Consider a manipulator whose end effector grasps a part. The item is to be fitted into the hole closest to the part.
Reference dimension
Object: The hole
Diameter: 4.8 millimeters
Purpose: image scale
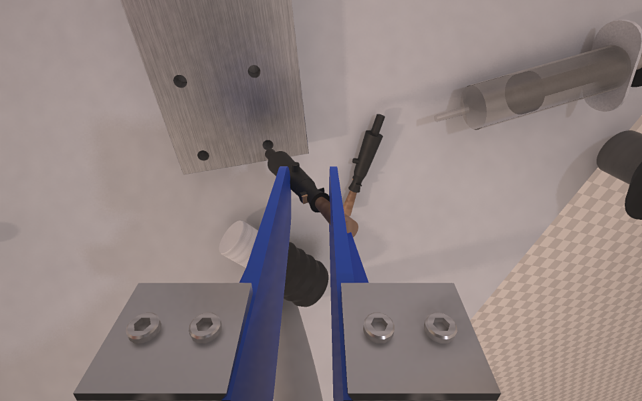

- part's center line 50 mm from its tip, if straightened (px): (285, 232)

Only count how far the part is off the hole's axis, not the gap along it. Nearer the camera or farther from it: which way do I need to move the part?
Farther from it.

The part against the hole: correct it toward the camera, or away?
away
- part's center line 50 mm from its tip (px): (335, 217)
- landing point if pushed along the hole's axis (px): (266, 136)
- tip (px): (269, 153)
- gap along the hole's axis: 18.1 mm

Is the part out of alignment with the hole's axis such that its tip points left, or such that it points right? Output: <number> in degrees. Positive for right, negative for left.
-16
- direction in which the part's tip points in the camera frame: [-0.48, -0.46, 0.75]
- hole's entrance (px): (267, 145)
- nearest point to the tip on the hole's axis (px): (271, 163)
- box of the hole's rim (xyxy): [262, 139, 273, 150]
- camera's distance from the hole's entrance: 15.0 cm
